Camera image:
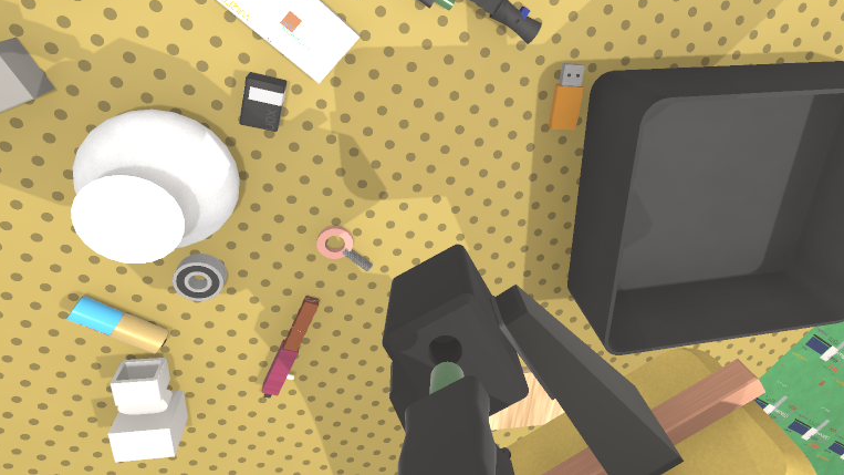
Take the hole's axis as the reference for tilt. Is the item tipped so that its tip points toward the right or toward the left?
Its tip points toward the right.

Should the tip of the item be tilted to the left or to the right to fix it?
The tip should be tilted to the left.

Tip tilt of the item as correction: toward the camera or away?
As correction, the tip should be tilted 2.6° toward the camera.
